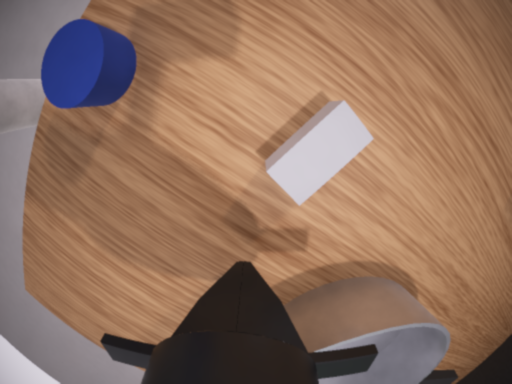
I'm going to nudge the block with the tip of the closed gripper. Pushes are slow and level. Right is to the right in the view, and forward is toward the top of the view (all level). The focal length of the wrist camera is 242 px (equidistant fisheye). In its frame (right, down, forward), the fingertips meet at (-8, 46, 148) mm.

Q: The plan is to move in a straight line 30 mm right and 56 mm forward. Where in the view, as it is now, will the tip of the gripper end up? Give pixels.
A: (297, 179)

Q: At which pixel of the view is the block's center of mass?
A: (316, 149)

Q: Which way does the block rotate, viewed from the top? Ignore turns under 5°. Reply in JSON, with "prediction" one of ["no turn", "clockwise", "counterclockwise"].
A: {"prediction": "no turn"}

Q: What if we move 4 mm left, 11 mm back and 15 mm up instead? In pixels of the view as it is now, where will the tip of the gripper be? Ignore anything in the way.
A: (235, 291)
